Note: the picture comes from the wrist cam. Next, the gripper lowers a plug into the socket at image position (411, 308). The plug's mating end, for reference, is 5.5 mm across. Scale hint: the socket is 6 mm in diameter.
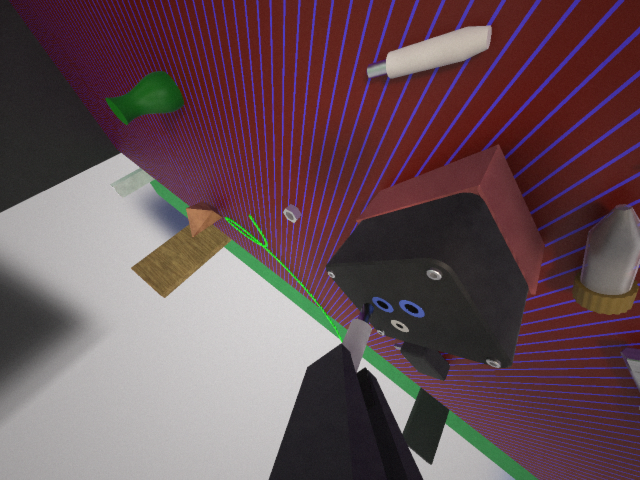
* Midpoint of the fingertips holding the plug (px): [341, 370]
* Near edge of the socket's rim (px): [413, 306]
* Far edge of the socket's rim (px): [409, 311]
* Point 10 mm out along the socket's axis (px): [401, 328]
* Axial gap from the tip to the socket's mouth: 0.0029 m
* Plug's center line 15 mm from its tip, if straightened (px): [353, 331]
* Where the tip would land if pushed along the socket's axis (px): [372, 300]
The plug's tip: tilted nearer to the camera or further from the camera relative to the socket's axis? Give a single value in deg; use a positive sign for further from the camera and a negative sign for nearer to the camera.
+7
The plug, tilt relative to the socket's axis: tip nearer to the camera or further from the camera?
Further
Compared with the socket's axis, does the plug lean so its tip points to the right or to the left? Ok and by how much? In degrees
9° left
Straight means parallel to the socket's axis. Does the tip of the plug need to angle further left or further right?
Further right
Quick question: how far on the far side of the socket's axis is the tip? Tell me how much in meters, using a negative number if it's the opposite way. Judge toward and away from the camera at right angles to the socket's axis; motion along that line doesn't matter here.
+0.0142
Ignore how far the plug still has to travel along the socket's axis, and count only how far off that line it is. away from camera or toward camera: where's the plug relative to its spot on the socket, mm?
away from camera, 14.2 mm
